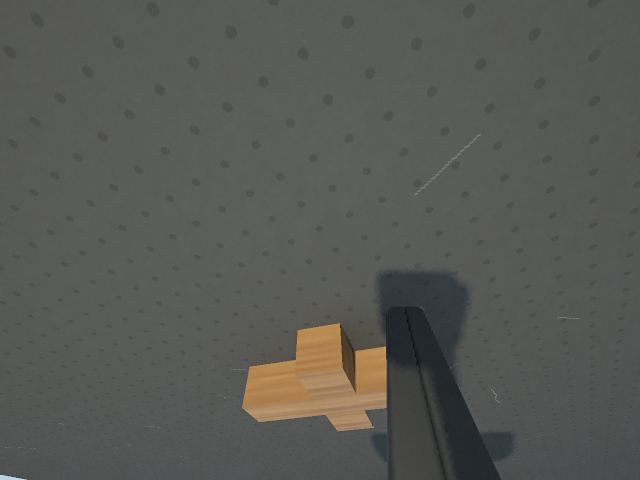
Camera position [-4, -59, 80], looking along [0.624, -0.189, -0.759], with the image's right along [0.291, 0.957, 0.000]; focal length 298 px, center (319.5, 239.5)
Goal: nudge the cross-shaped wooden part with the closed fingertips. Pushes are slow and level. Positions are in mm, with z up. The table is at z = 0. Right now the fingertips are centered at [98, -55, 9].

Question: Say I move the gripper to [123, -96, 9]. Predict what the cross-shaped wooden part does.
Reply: It slides, and turns counterclockwise by about 20° (seen from above).

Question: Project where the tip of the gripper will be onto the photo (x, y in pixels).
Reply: [323, 354]

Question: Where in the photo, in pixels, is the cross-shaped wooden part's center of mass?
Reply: [338, 383]
